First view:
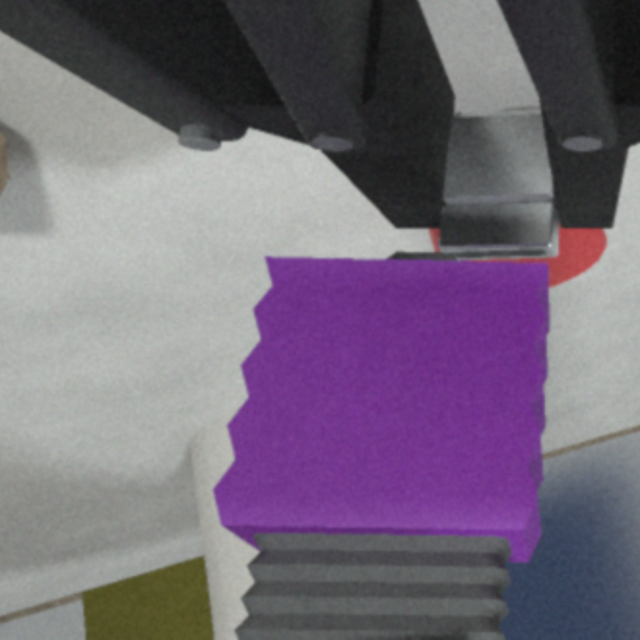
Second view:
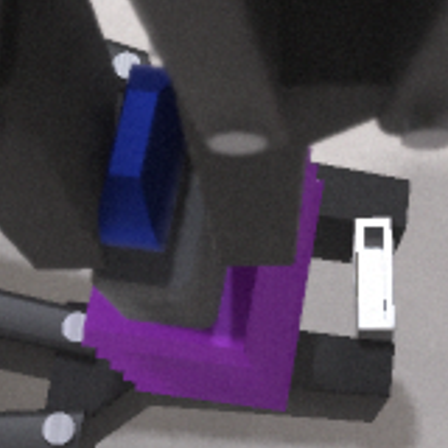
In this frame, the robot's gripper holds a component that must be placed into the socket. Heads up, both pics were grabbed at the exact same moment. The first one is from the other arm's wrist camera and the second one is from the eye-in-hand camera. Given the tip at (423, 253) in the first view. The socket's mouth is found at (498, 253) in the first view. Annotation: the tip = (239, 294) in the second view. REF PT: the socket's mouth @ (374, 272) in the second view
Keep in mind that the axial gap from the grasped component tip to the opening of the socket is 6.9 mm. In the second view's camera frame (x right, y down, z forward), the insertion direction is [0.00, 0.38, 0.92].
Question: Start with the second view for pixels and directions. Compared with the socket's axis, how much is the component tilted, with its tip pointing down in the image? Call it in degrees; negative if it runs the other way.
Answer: 1
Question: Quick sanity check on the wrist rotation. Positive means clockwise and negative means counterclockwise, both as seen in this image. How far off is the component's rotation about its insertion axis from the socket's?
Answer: 10°
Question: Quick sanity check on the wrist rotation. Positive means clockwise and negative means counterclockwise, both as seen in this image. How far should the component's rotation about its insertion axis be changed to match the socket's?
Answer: -10°
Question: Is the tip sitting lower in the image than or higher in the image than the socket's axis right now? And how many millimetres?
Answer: lower, 5.2 mm
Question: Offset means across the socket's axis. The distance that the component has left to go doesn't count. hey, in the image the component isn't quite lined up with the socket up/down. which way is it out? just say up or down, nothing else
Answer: down
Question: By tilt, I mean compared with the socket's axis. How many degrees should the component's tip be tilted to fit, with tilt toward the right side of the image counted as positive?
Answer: -7°
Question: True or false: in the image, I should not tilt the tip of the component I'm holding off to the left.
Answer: False
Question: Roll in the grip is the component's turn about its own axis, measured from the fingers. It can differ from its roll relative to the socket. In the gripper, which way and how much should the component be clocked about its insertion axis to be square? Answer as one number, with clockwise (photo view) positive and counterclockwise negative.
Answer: -10°
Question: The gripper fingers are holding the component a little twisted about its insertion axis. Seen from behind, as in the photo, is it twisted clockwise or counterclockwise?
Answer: Clockwise
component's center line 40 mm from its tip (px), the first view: (382, 582)
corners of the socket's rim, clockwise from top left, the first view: (448, 252), (543, 248), (547, 255), (454, 258)
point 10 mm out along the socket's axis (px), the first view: (494, 317)
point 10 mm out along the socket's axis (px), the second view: (376, 254)
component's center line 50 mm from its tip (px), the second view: (161, 176)
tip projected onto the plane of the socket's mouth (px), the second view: (241, 305)
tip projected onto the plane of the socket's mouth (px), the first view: (428, 205)
